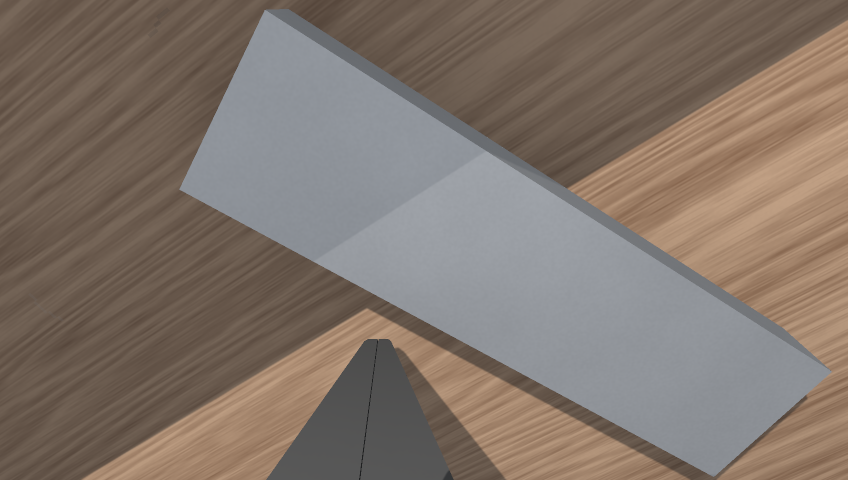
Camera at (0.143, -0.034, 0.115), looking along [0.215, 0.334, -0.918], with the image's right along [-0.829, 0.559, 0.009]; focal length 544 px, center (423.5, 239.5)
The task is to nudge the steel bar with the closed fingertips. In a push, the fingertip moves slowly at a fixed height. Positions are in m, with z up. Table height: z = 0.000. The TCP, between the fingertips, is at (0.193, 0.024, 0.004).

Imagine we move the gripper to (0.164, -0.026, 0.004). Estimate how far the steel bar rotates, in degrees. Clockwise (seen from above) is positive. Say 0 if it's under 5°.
23

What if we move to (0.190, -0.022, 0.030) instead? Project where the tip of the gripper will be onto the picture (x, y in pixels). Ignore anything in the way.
(226, 240)
